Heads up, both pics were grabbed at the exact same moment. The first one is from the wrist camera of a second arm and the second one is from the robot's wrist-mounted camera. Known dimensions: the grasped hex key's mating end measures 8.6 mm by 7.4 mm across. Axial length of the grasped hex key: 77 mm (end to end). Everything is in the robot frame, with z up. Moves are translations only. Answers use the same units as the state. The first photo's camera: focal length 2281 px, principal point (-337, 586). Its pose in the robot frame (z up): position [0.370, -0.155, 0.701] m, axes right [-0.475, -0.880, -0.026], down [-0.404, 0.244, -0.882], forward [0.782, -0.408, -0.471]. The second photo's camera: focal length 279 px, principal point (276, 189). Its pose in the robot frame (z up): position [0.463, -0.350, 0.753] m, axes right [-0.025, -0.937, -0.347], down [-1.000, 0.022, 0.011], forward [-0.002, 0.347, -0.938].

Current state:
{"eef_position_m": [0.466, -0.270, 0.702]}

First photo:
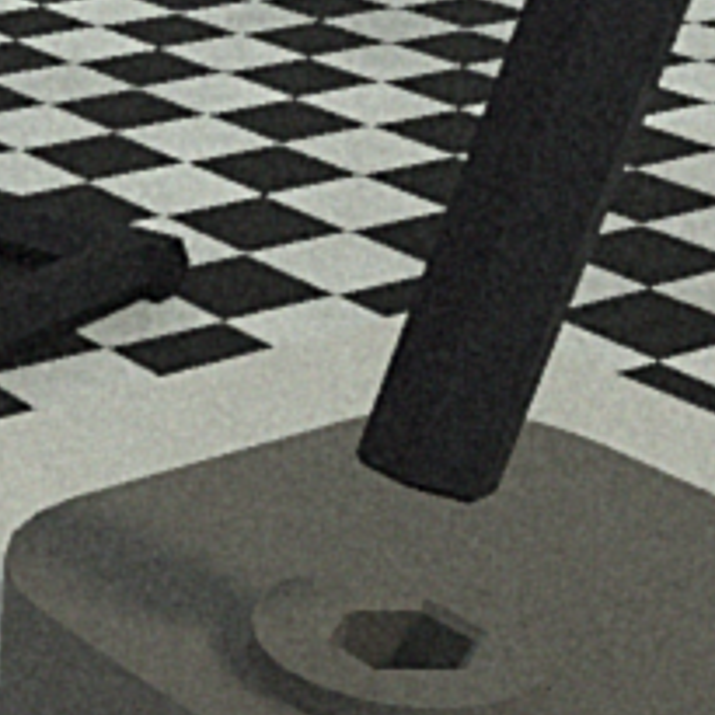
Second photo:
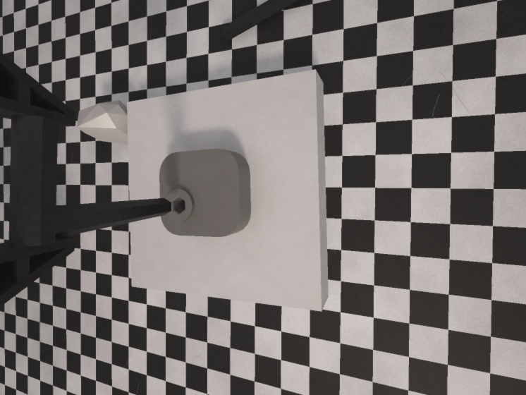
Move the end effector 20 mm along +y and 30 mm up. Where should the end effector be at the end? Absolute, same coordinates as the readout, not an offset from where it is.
[0.466, -0.250, 0.732]
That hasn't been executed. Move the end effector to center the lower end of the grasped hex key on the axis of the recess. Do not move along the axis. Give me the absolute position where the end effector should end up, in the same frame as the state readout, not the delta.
[0.466, -0.270, 0.702]
